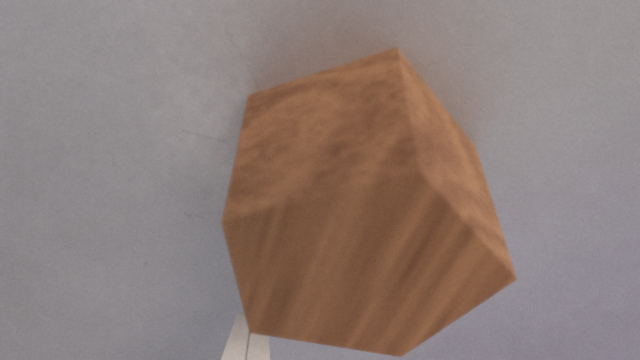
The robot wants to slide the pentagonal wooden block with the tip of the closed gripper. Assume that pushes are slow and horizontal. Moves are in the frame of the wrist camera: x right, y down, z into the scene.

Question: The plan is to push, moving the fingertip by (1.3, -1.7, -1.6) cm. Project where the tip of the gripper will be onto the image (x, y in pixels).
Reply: (312, 249)

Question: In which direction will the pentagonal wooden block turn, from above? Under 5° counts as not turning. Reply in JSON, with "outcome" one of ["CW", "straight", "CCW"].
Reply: {"outcome": "straight"}
